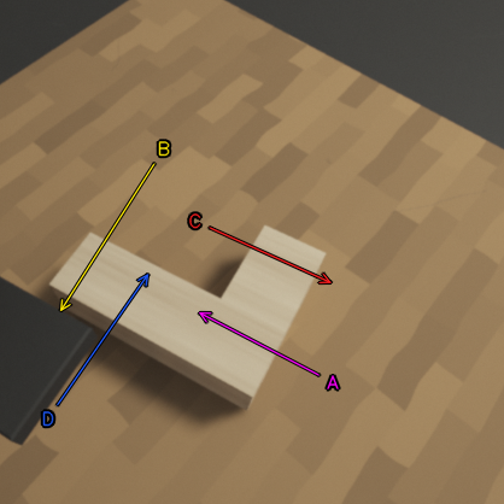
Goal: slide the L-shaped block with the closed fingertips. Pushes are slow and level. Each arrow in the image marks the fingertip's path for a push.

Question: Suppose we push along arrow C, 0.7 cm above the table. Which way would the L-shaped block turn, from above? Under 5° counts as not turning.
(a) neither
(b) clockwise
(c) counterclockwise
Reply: b
